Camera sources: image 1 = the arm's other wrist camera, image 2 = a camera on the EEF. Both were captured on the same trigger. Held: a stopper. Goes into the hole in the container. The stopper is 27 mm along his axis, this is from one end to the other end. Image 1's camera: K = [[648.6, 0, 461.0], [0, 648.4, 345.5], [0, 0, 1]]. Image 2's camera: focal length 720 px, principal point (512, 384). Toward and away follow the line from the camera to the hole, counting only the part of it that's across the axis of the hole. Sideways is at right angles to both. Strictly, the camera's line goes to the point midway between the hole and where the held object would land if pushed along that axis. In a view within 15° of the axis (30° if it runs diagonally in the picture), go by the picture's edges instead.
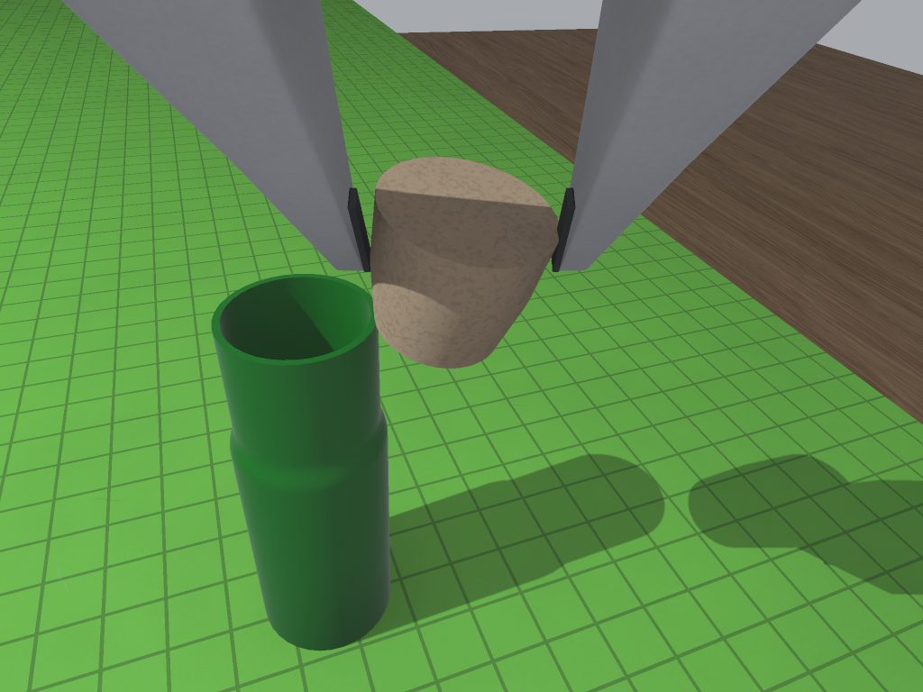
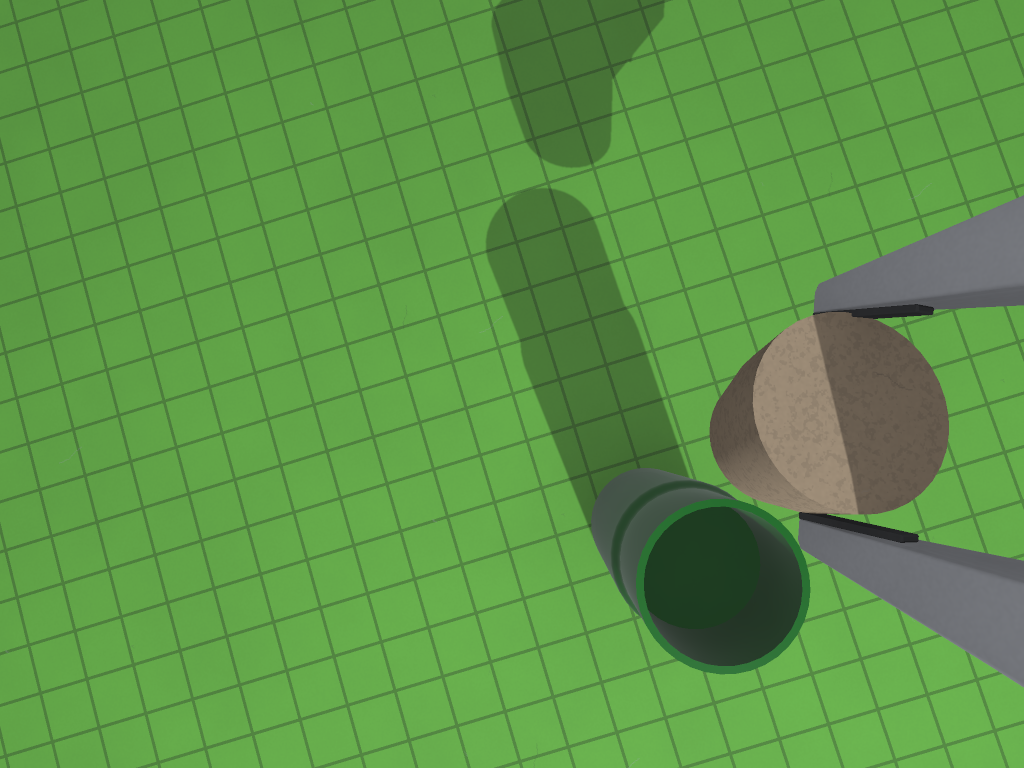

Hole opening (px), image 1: (296, 314)
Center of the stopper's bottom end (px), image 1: (437, 321)
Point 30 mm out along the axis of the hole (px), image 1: (281, 181)
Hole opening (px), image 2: (722, 585)
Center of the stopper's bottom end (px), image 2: (772, 437)
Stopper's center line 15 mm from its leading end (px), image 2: (811, 423)
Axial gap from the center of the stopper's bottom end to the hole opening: 5 mm
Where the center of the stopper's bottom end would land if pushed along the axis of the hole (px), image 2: (765, 437)
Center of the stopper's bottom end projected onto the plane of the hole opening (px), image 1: (436, 340)
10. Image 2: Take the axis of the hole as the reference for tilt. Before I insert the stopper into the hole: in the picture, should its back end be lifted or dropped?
Dropped
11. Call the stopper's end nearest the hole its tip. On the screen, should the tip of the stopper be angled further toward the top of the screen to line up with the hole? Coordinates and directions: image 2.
Yes
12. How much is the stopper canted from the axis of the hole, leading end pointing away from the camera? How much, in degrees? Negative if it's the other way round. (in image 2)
-5
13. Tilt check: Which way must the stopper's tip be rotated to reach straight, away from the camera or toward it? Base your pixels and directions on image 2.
The tip must be rotated 5° away from the camera.
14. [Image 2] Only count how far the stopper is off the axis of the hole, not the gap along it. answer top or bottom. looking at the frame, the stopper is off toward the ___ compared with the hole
top
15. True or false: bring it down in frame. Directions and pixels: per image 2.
True
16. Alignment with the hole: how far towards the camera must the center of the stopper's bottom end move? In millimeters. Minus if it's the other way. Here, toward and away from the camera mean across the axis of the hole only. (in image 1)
-11
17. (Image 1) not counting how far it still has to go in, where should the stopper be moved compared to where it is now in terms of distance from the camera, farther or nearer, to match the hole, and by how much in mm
farther, 11 mm
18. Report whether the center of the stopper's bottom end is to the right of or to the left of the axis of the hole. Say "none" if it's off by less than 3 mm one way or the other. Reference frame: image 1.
Right
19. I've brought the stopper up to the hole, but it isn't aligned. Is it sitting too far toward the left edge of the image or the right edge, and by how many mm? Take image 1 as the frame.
The right edge, 29 mm
